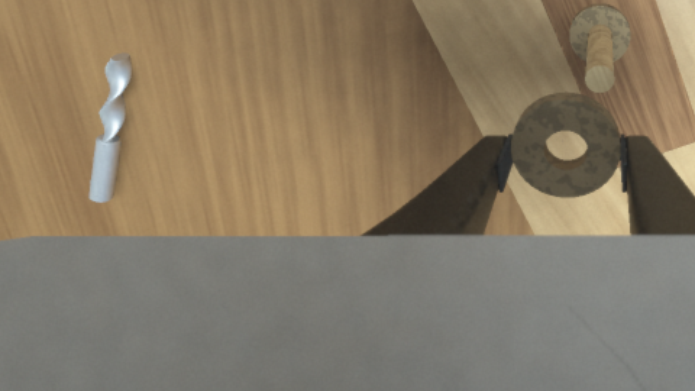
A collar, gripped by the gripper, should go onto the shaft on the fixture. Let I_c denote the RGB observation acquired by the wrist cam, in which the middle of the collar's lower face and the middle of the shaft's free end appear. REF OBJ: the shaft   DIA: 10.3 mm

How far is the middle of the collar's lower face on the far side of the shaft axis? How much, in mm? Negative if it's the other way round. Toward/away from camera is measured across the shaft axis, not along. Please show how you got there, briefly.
Leading end at (567, 141), shaft at (599, 79)
Gap along the axis ≈ 58.6 mm
Pushed straight on, it lands at (576, 64)
Its miss has a component of 13.1 px to the near side
Scale that way ≈ 2.7 px/mm
Offset = 13.1 / 2.7 = 4.9 mm
Answer: -4.9
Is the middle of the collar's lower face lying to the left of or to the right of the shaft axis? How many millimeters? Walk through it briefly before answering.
Leading end at (567, 141), shaft at (599, 79)
Gap along the axis ≈ 58.6 mm
Pushed straight on, it lands at (576, 64)
Its miss has a component of 24.1 px left
Scale that way ≈ 2.86 px/mm
Offset = 24.1 / 2.86 = 8.4 mm
Answer: 8.4 mm left
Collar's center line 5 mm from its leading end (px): (565, 150)
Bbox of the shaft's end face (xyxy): [585, 65, 614, 92]
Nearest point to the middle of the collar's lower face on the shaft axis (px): (599, 160)
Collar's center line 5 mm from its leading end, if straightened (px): (566, 150)
